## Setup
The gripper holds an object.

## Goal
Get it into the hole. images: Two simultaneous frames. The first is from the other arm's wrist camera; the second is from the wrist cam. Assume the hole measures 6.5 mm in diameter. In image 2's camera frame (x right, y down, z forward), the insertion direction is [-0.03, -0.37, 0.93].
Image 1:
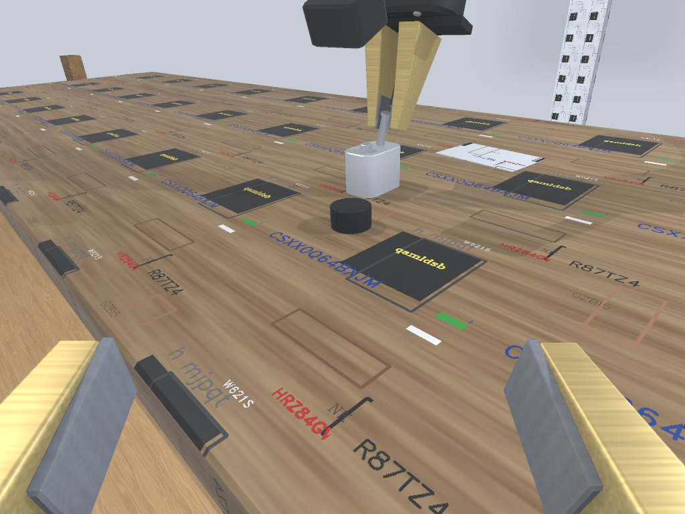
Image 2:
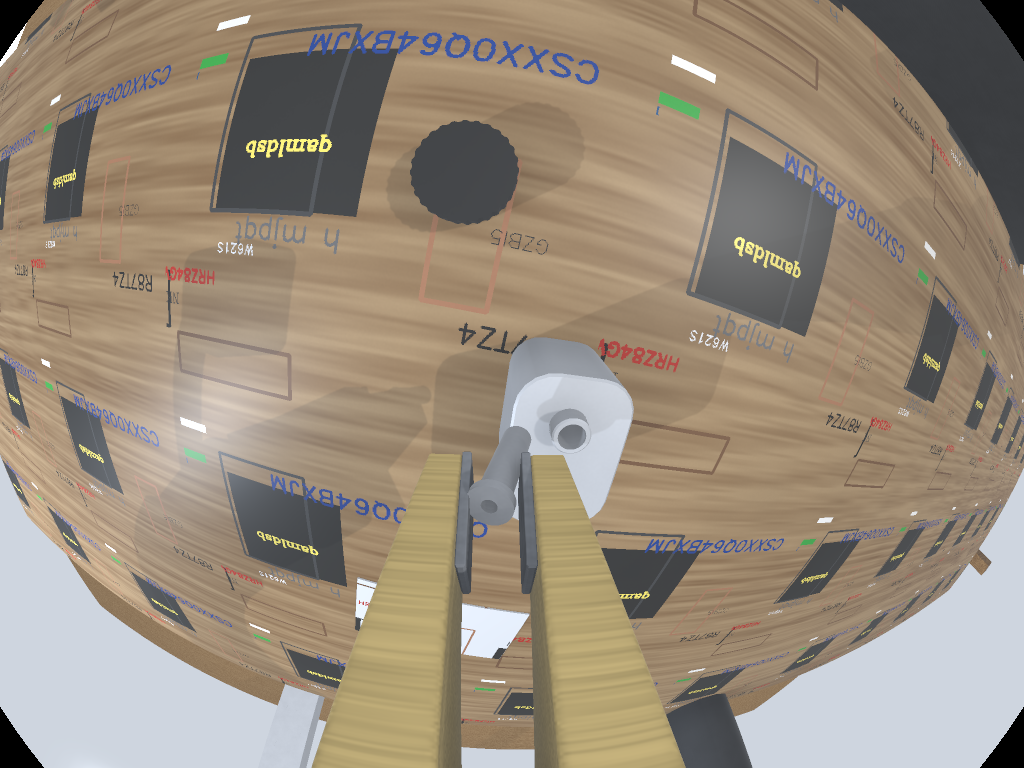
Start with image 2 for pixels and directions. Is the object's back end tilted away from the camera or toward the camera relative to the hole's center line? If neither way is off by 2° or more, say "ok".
Toward
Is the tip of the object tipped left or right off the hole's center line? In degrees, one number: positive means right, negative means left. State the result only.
13
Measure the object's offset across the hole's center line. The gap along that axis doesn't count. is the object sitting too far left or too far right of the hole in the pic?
too far left
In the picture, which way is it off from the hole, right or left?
left
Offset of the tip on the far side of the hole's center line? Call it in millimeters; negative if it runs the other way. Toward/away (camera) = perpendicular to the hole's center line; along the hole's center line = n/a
-3.3
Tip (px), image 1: (380, 144)
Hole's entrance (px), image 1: (366, 143)
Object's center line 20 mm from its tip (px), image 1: (385, 118)
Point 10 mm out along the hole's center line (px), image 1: (366, 130)
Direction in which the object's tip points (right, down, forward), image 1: [-0.15, 0.79, 0.59]
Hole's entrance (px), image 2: (572, 437)
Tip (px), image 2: (517, 438)
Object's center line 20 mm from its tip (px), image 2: (494, 493)
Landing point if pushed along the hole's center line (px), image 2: (516, 436)
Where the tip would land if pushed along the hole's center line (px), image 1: (380, 145)
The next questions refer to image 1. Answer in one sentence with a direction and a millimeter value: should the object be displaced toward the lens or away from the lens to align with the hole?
It should be displaced 6.7 mm away from the lens.
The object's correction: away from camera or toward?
Away from the camera.
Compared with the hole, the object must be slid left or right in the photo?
Left
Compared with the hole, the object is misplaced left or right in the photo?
Right
